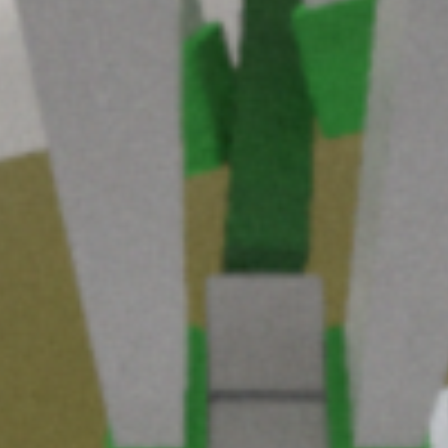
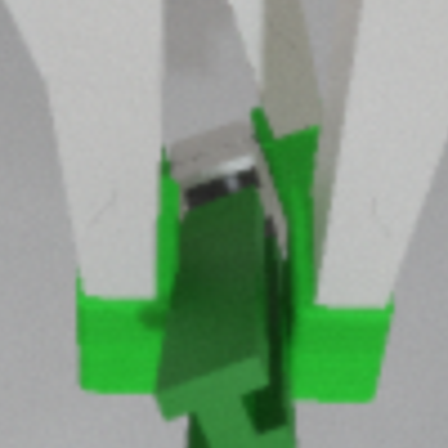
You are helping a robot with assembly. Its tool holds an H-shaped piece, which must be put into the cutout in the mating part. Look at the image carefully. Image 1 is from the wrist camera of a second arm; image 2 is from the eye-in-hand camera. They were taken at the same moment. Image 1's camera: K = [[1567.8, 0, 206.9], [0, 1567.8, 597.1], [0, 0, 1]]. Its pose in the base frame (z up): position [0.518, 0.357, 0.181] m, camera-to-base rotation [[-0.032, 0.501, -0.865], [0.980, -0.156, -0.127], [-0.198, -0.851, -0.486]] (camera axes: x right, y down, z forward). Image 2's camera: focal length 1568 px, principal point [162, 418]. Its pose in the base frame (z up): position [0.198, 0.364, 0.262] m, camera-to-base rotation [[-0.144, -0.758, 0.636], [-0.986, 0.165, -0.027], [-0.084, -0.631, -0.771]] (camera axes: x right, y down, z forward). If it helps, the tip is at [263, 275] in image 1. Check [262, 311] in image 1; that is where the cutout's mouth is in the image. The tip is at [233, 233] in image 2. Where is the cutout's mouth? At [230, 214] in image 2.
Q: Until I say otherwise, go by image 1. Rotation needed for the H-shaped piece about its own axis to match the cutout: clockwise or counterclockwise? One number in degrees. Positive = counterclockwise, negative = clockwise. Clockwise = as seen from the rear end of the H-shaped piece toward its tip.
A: -4
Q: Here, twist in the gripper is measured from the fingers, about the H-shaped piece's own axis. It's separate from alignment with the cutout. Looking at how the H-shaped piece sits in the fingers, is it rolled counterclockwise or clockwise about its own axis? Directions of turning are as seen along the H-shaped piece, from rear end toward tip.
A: counterclockwise
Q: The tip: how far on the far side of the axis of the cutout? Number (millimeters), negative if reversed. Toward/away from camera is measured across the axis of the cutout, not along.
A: 1.4
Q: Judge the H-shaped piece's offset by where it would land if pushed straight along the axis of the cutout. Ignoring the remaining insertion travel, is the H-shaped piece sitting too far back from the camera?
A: Yes.
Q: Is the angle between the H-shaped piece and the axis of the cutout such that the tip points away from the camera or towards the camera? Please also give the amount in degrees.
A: 3° towards
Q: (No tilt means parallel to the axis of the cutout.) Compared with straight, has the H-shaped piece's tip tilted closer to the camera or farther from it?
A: Closer to the camera.
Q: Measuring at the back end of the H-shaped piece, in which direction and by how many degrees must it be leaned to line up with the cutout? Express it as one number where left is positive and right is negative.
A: +3°
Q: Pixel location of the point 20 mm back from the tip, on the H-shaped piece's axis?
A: [270, 148]
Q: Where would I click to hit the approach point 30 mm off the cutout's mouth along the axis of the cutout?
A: [258, 108]
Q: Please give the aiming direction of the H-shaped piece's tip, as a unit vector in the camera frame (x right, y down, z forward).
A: [-0.06, 0.87, -0.48]
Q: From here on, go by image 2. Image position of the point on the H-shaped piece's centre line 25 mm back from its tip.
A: [231, 288]
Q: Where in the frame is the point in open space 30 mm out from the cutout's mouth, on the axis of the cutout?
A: [238, 258]
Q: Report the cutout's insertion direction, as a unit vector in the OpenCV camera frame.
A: [0.01, -0.29, 0.96]
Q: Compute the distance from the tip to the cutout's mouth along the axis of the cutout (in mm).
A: 6.0
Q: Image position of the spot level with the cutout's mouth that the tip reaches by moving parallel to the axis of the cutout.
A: [232, 225]
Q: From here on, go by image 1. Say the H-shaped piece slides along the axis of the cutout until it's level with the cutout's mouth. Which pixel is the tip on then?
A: [264, 318]
